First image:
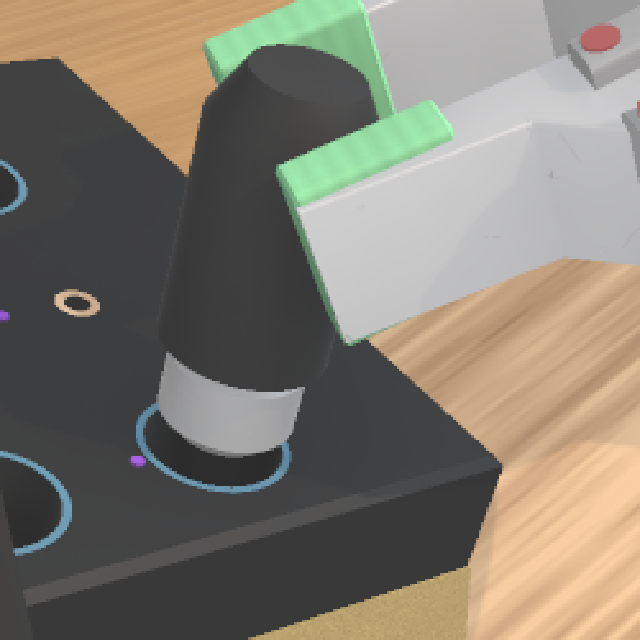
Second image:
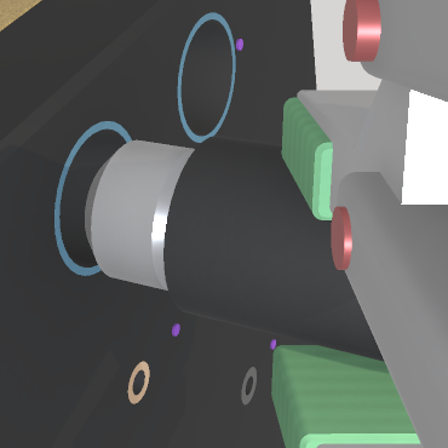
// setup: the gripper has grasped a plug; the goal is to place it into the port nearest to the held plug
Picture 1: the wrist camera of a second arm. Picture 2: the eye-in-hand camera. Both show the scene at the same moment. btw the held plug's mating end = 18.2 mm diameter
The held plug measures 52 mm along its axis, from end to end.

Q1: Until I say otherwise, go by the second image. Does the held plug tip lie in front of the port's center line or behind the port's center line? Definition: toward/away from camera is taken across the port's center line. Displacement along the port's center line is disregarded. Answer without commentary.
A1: in front

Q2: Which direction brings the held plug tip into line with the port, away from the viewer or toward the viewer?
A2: away

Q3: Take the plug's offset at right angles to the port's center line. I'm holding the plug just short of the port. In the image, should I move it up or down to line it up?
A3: up

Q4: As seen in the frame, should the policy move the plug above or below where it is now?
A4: Above
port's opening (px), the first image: (213, 443)
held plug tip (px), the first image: (222, 427)
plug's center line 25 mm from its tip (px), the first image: (261, 267)
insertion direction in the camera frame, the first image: [-0.25, 0.76, 0.60]
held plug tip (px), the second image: (111, 205)
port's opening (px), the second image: (99, 198)
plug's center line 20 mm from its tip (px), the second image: (250, 232)
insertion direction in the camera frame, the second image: [-0.87, -0.13, 0.47]
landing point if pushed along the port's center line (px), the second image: (96, 202)
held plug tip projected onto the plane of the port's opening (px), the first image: (218, 441)

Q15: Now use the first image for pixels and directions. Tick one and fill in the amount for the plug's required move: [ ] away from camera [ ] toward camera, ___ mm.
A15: Toward camera, 0.7 mm
